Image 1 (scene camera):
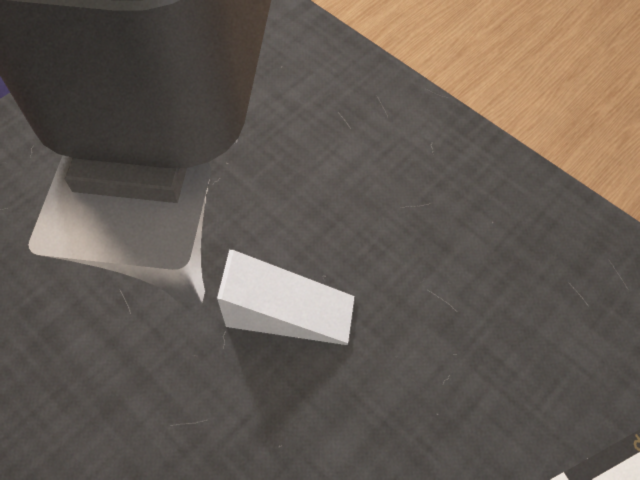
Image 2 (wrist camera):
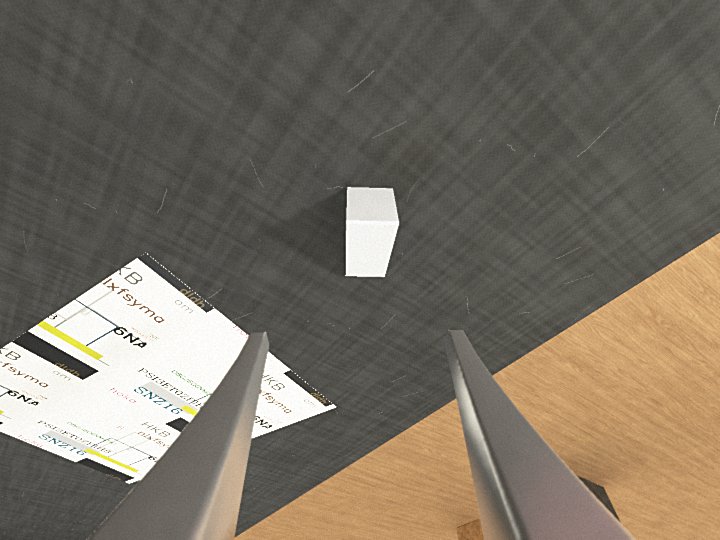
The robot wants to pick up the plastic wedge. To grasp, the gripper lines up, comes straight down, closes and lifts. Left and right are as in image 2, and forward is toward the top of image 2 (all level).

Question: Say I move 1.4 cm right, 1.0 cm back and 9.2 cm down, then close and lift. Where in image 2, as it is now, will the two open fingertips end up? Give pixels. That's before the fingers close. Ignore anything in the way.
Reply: [324, 222] and [435, 221]

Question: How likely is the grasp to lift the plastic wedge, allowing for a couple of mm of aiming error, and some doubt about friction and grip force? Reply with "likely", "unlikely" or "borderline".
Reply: likely
